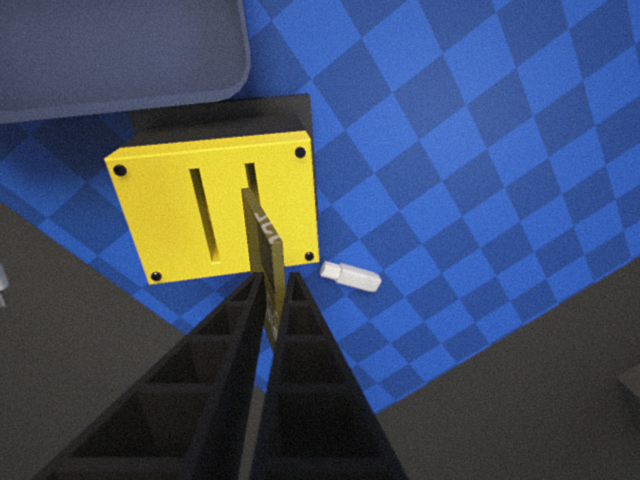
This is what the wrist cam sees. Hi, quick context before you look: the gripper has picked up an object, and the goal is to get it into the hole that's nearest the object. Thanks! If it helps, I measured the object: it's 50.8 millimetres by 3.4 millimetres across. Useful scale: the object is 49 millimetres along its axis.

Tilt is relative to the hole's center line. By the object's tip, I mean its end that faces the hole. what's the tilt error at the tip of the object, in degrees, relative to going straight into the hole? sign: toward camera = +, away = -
-2.3°

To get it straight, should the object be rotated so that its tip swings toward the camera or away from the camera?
Toward the camera

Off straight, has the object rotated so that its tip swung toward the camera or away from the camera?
Away from the camera

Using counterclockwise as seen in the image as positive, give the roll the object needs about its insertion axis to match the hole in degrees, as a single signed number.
3.1

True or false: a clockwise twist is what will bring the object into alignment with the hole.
False

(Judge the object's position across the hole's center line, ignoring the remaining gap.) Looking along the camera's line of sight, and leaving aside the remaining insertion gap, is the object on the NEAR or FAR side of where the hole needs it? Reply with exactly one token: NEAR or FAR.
NEAR

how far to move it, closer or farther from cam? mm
farther, 1.3 mm

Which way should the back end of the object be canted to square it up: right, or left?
It should be canted left.

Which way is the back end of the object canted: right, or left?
It's canted right.

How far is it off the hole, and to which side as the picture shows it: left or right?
2.2 mm to the left
